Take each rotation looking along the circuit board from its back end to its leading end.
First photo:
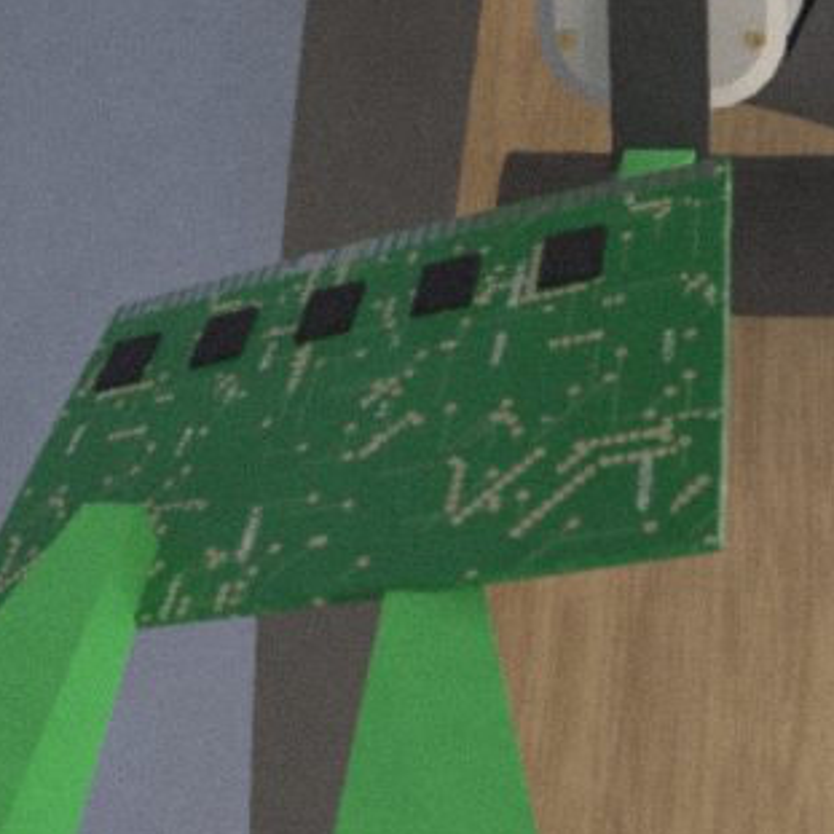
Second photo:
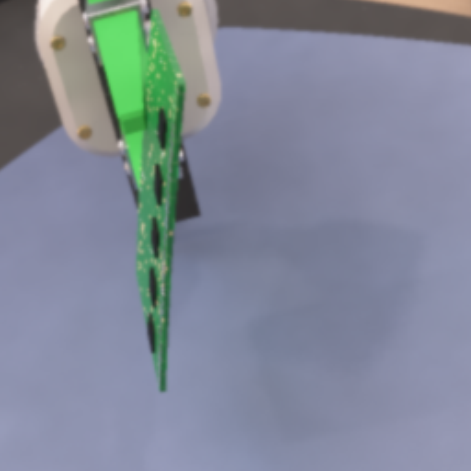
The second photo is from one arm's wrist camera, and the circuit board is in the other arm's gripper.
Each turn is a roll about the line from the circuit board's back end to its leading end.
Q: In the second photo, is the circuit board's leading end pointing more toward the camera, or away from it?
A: Toward
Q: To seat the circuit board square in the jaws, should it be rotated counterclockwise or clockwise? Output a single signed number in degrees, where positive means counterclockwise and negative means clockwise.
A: -16.9
